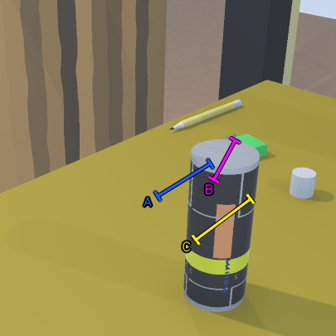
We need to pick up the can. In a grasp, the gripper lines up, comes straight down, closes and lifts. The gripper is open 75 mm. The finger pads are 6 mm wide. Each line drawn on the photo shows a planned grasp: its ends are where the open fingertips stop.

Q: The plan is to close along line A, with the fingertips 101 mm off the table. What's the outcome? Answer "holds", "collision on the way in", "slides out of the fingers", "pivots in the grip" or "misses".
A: slides out of the fingers
